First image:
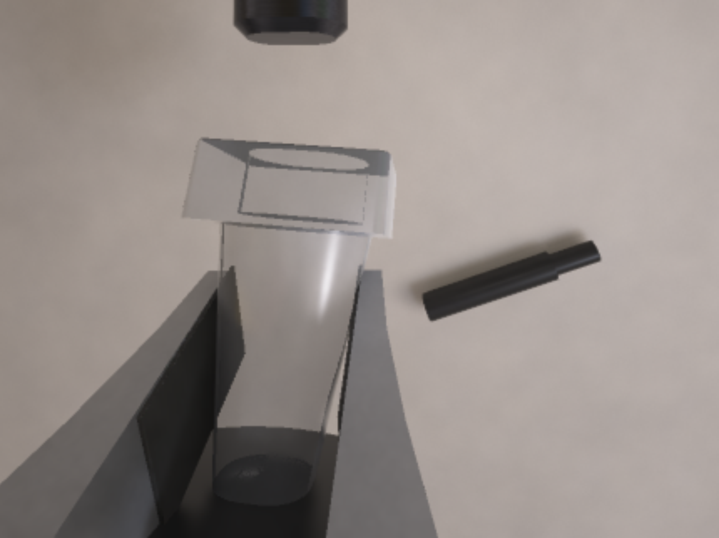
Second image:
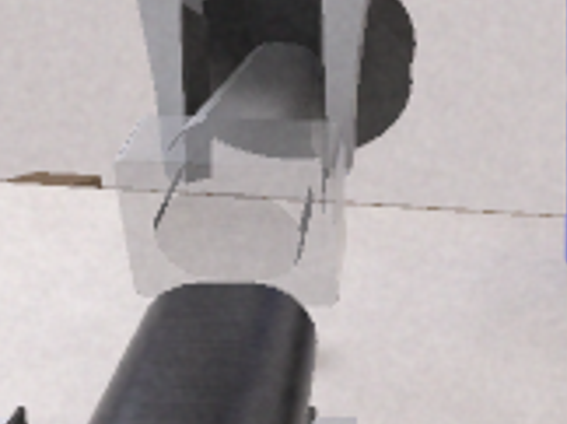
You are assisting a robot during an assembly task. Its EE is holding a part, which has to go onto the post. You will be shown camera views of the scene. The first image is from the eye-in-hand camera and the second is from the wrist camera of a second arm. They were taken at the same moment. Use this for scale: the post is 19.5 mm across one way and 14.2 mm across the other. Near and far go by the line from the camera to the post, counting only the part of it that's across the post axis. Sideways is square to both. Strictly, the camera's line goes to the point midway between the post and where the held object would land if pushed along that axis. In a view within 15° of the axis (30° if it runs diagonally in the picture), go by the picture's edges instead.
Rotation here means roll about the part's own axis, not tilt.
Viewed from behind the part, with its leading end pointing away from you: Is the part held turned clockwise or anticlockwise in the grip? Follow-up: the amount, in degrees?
2° anticlockwise
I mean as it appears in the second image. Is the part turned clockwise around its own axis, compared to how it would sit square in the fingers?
Yes
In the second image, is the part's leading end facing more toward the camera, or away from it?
Toward
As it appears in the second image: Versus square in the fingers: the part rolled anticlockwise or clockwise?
Clockwise
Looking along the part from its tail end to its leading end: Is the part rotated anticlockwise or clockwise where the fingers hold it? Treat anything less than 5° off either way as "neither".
neither
